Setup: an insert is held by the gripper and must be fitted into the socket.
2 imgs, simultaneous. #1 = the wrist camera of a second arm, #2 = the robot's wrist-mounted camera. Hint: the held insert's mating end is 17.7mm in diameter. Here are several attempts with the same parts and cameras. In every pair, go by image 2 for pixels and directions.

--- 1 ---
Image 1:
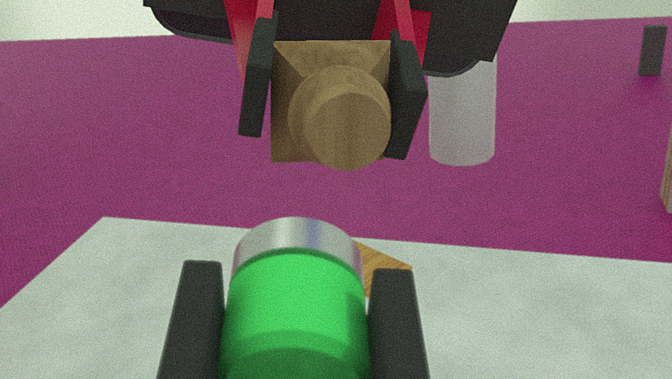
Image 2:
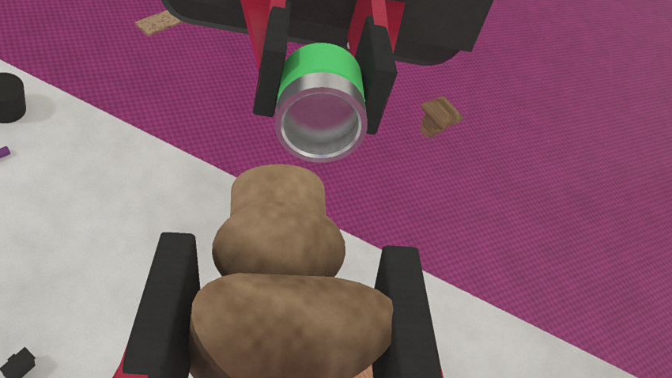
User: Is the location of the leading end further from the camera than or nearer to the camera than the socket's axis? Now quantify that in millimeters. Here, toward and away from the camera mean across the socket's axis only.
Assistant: 8.2 mm nearer
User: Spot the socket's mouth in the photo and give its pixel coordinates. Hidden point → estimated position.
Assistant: (320, 126)

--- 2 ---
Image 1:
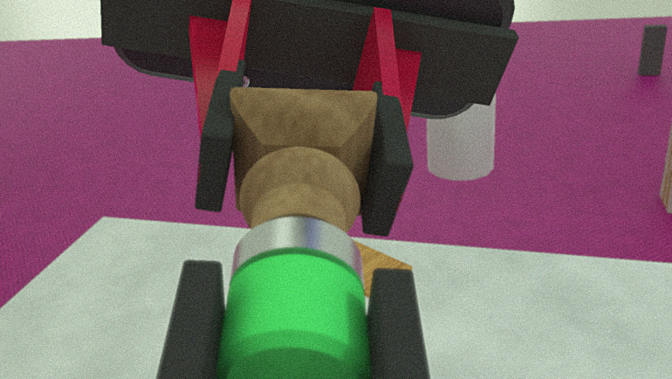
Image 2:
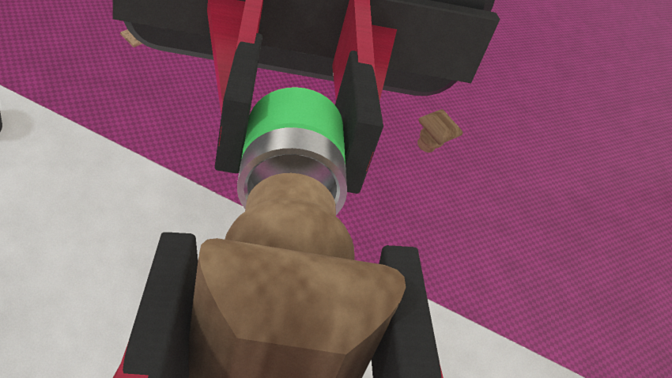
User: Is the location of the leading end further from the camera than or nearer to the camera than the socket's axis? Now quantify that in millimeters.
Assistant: 0.0 mm
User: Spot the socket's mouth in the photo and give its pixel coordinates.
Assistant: (291, 191)

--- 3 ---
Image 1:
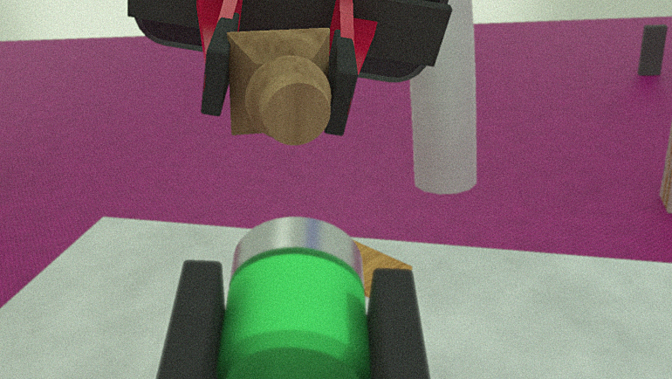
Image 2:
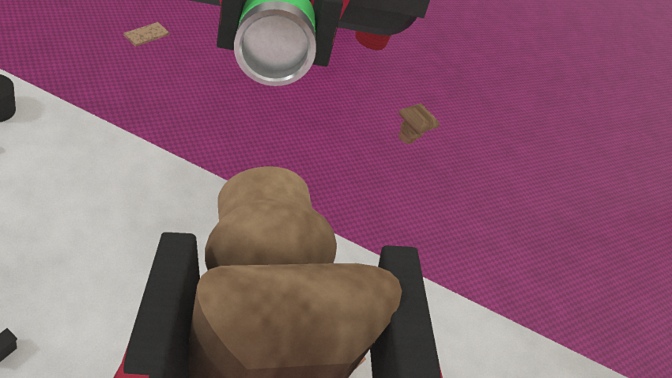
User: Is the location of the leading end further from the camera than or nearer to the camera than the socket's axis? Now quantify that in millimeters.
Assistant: 5.7 mm further
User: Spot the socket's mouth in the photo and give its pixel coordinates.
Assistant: (274, 49)

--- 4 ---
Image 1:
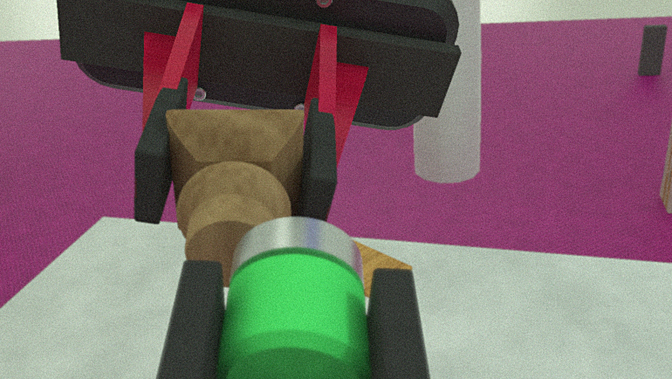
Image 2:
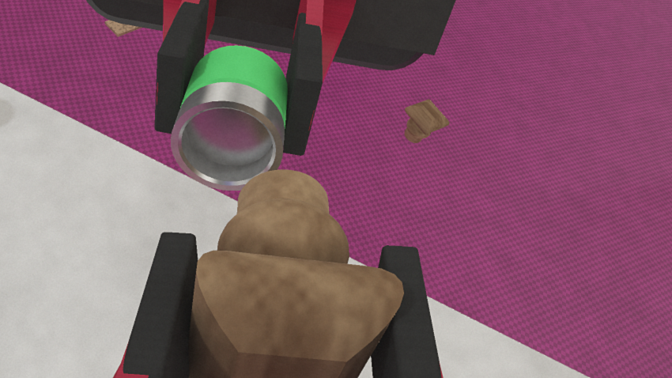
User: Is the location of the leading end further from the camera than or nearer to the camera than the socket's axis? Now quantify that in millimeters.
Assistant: 5.7 mm further
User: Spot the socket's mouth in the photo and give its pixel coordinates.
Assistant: (226, 148)

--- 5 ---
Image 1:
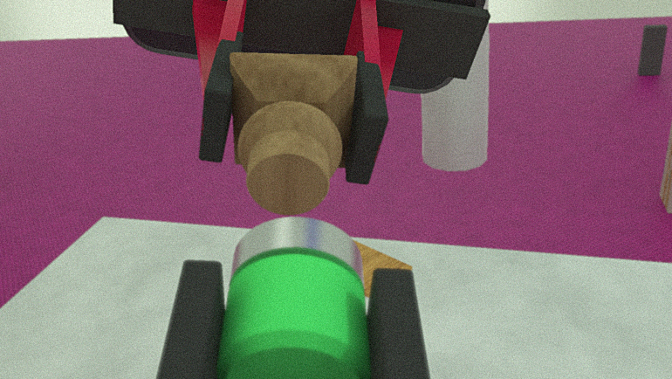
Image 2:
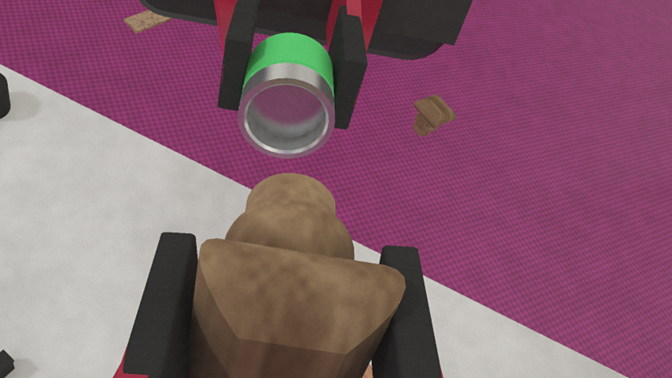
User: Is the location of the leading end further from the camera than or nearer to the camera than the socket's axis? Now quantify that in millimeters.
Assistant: 3.1 mm further
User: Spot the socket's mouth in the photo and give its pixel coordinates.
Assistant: (286, 120)

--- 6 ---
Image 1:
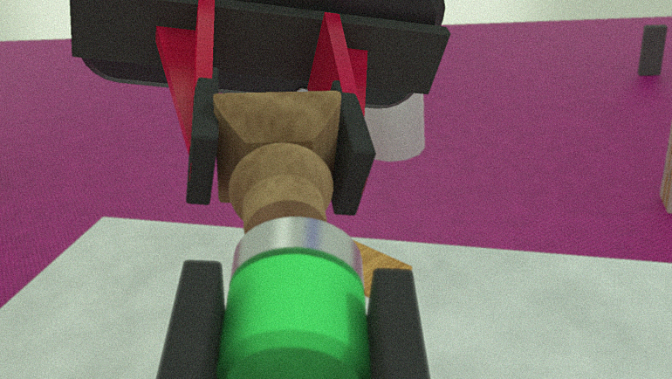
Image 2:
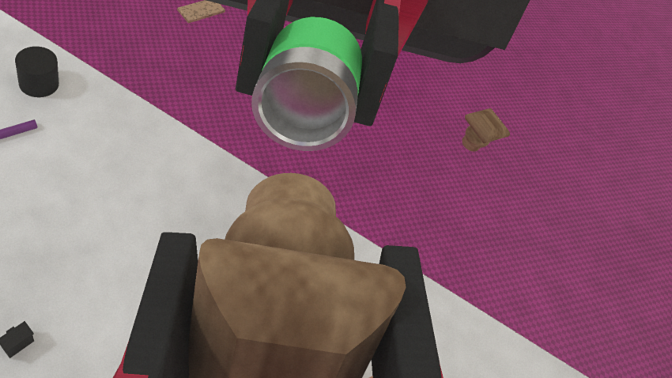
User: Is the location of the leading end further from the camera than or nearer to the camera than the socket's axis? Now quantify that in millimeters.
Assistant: 10.2 mm further
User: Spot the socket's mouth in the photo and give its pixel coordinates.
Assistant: (302, 109)
